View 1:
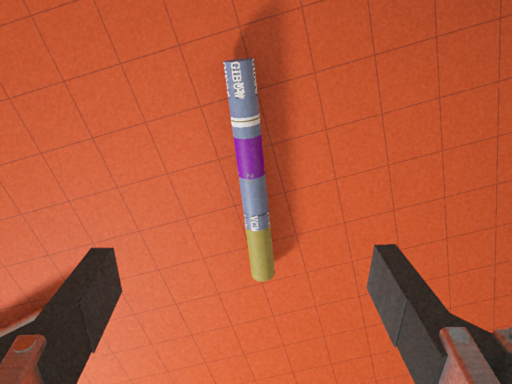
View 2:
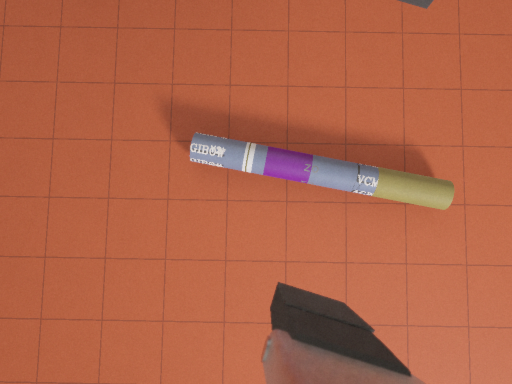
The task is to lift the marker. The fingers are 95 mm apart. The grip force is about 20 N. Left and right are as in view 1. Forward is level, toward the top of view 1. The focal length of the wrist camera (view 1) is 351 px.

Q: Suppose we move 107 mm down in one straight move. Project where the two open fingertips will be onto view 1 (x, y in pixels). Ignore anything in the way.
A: [171, 165] and [317, 165]

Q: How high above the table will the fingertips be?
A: -11 mm

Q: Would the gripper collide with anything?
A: Yes.
